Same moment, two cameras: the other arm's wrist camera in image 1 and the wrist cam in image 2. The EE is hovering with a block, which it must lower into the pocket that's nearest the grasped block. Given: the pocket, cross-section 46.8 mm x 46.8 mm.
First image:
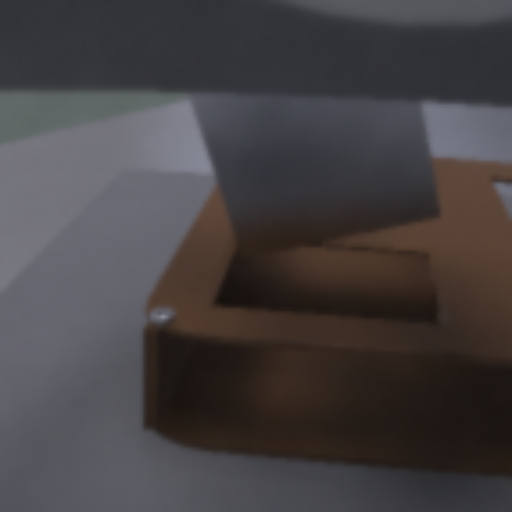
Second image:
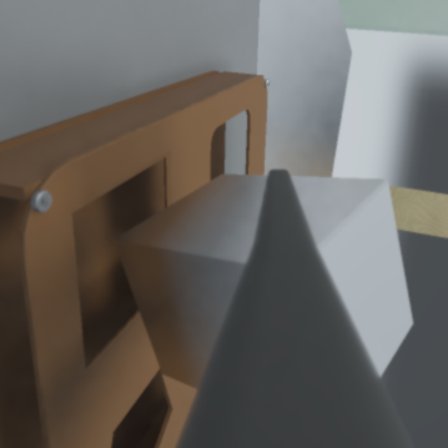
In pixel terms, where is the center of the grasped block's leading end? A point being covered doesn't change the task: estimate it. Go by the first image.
[332, 185]

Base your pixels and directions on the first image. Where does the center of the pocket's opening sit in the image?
[330, 273]

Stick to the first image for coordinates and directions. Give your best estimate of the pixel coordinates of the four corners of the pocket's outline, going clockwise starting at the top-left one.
[239, 235], [428, 249], [441, 320], [211, 302]

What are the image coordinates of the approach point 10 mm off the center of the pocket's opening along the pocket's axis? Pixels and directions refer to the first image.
[333, 230]

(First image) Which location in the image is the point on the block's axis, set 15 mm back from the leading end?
[317, 126]

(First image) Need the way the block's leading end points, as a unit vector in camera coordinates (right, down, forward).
[0.30, 0.74, 0.60]

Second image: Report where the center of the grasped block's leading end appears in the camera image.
[192, 267]

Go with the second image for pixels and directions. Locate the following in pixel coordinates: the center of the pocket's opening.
[131, 253]

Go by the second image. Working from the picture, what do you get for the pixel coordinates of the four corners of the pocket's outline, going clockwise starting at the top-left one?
[74, 214], [168, 157], [170, 280], [88, 370]

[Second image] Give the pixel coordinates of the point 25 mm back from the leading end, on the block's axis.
[259, 281]

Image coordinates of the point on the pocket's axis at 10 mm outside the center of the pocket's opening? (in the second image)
[161, 260]

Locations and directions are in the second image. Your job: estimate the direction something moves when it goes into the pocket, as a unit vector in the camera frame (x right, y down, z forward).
[-0.95, -0.14, 0.27]

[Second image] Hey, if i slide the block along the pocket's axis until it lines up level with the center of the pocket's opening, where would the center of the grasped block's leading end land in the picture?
[129, 253]

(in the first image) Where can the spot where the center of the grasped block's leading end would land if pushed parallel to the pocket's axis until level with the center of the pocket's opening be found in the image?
[327, 274]

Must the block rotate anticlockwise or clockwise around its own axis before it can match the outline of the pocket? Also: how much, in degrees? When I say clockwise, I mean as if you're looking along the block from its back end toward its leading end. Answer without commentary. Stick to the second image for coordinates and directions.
clockwise, 6°

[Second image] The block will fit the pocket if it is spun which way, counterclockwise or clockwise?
clockwise

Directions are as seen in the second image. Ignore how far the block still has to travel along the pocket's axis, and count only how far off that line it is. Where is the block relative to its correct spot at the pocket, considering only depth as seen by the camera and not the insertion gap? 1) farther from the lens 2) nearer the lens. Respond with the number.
2

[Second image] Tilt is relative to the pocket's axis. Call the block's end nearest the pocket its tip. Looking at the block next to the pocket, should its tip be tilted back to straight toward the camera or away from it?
Its tip should be tilted back toward the camera.

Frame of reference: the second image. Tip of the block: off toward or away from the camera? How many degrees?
Away, 24°

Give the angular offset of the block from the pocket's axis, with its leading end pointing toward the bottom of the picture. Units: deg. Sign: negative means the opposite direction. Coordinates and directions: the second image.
1

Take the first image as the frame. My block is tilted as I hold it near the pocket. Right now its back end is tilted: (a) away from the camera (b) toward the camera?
b

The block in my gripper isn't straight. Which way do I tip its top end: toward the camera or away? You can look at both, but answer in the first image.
Away from the camera.
